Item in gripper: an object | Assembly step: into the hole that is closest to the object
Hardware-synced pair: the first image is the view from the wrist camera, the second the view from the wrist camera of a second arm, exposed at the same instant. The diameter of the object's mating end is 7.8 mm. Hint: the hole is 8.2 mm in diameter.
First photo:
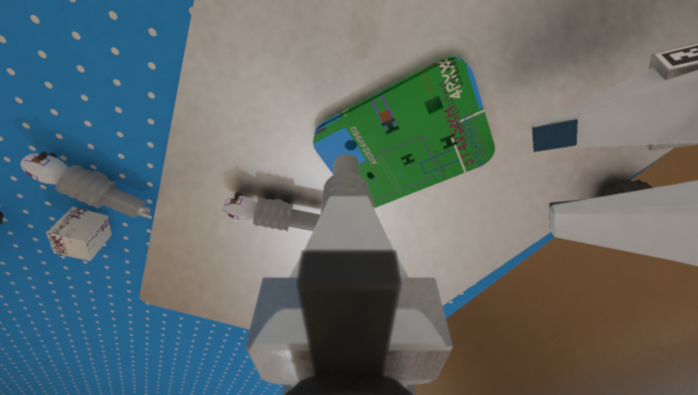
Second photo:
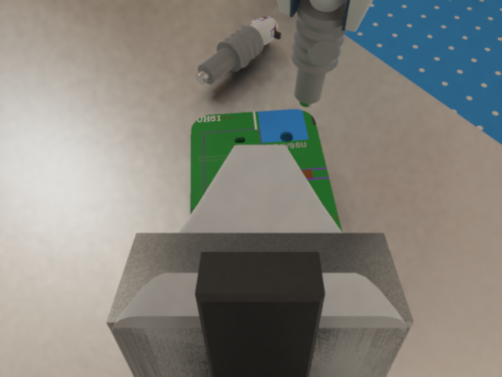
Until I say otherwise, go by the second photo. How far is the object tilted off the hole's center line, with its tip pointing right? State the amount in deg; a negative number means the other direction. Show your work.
Tip at (306, 102)
50 mm back along its center line: (322, 16)
If it were straight, that would be at (318, 14)
The difference has a component of 4.2 px right
At about 2.38 px/mm, that's 4.2 / 2.38 = 1.8 mm
Its back end leans asin(1.8 / 50) = 2° that way, so its tip points left
So: -2

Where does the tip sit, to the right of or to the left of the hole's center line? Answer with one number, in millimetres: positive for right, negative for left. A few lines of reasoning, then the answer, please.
Tip at (306, 102), hole at (286, 136)
Gap along the axis ≈ 29.8 mm
Pushed straight in, it lands at (300, 139)
Its miss has a component of 14.5 px right
Scale that way ≈ 1.67 px/mm
Offset = 14.5 / 1.67 = 8.7 mm
So: +8.7

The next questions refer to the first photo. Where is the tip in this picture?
(346, 159)

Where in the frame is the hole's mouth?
(350, 145)

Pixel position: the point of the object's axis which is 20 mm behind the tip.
(346, 180)

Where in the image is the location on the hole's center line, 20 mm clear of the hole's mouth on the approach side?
(350, 162)

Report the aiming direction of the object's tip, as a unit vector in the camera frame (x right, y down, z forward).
[0.00, -0.62, 0.79]

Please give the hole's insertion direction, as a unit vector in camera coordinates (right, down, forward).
[0.02, -0.65, 0.76]

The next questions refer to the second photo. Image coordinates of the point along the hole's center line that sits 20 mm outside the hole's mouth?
(288, 112)

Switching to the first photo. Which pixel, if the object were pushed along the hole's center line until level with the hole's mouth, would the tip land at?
(347, 133)
